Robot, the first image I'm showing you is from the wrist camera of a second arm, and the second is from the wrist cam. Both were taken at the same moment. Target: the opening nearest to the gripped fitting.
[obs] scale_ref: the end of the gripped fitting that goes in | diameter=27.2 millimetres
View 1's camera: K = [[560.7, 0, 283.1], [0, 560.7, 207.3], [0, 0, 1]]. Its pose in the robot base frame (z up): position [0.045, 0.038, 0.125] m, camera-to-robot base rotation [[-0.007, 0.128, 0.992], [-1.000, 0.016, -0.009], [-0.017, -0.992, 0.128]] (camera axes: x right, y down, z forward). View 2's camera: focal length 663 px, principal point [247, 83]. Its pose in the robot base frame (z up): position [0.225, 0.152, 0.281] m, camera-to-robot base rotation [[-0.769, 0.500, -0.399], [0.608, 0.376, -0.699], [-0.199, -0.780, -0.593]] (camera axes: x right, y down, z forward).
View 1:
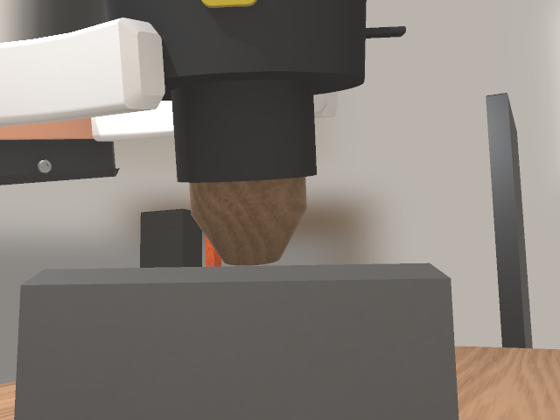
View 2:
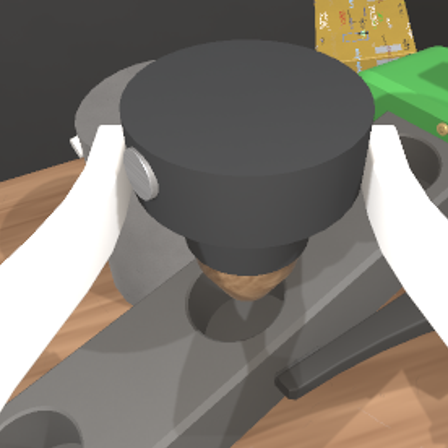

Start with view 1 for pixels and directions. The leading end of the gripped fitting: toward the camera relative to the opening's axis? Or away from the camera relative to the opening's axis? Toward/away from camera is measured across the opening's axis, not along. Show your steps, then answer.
View 1: tip at [252, 259], opening at [262, 278]
View 2: tip at [247, 282], opening at [235, 294]
Let g be the gap along the axis, d the offset away from view 1's camera, and s the offset to the right in view 1
s ≈ -2.5 mm
In view 1 it looks 4.4 mm out along the axis: 1.0 g - 0.01 d = 4.4
In view 2 it looks 4.2 mm across the axis (right is positive): -0.92 d - 0.38 s = 4.2
Solving: g = 4.4 mm, d = -3.5 mm
Answer: Toward

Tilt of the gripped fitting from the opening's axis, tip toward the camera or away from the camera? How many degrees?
Away, 14°

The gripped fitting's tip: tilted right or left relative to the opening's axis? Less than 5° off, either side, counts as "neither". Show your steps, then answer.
Tip at [252, 259]
50 mm back along its center line: [240, 45]
If it were straight, that would be at [250, 59]
The difference has a component of 8.9 px left
At about 4.17 px/mm, that's 8.9 / 4.17 = 2.1 mm
Its tail end leans asin(2.1 / 50) = 2° that way, so its tip points right
Answer: neither

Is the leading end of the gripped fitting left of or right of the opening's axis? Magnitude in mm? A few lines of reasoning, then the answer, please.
Tip at [252, 259], opening at [262, 278]
Gap along the axis ≈ 4.4 mm
Pushed straight in, it lands at [252, 278]
Its miss has a component of 10.6 px left
Scale that way ≈ 4.16 px/mm
Offset = 10.6 / 4.16 = 2.5 mm
Answer: Left, 2.5 mm

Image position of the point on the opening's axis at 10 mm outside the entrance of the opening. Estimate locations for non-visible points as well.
[262, 237]

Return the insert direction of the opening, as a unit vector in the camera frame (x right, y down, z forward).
[0.02, 0.99, -0.14]

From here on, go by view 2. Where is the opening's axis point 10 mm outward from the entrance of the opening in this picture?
[227, 272]

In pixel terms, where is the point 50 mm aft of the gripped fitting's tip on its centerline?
[247, 132]

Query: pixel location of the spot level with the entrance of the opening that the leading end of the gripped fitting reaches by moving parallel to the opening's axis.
[250, 291]
